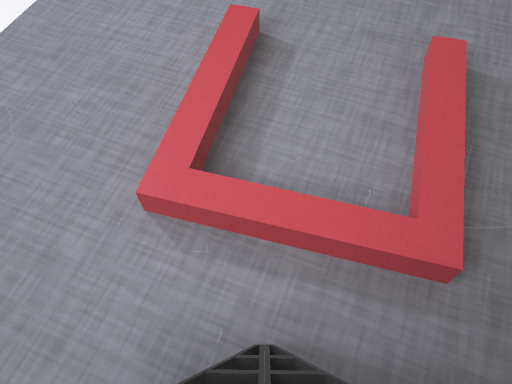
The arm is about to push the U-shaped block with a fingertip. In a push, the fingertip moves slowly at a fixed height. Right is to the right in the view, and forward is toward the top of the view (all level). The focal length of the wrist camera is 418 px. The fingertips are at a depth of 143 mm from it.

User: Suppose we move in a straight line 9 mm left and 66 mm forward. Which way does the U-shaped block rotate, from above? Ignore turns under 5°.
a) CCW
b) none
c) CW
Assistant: c

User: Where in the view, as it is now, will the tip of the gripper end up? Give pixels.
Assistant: (242, 188)

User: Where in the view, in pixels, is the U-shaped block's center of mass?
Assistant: (312, 142)
